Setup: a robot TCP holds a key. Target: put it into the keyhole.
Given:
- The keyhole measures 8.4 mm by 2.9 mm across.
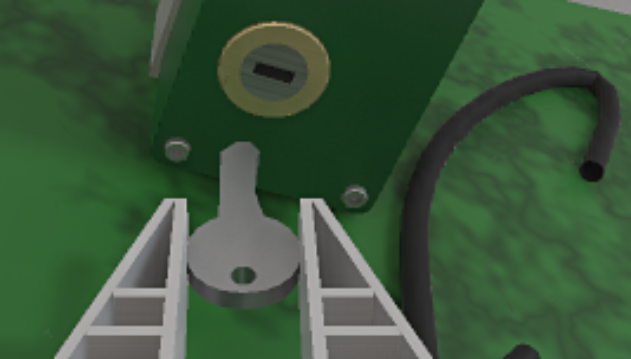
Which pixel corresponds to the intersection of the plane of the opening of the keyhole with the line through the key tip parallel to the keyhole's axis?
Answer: (243, 62)
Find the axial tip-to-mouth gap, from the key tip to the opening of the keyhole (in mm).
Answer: 29
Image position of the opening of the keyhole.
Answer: (274, 72)
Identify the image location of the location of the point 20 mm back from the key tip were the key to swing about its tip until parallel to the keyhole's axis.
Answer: (243, 220)
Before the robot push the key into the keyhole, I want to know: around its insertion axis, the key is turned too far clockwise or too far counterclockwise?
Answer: Too far counterclockwise
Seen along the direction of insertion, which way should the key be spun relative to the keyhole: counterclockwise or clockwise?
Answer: It should be spun clockwise.
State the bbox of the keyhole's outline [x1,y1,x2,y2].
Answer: [252, 61, 295, 83]
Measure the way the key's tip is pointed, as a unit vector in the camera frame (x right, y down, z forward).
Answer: [0.00, -0.60, 0.80]
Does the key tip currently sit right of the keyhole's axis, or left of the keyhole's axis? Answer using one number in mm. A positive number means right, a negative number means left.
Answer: -6
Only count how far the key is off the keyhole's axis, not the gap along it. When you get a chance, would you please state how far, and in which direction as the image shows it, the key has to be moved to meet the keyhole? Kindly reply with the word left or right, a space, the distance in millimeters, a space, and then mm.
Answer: right 6 mm
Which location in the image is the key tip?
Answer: (243, 147)
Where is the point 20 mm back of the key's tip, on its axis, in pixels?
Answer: (243, 220)
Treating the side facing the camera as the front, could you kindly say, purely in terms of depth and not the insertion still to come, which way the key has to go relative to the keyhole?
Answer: Toward the back
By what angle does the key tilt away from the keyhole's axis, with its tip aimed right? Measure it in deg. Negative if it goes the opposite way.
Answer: 0
